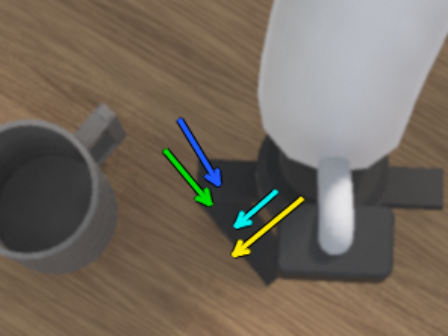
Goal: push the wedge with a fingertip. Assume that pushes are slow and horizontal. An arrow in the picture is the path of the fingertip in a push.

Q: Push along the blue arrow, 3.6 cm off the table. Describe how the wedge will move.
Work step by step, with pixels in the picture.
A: The push goes from [180, 120] to [218, 183].
In the picture, it goes mostly down.
The center of mass is at [235, 217]. Projected to the push's height, it's at [235, 212].
The push's line passes through the center of mass.
Pushing down, through the center of mass, slides it with almost no turn.
Answer: It slides along with almost no turn.
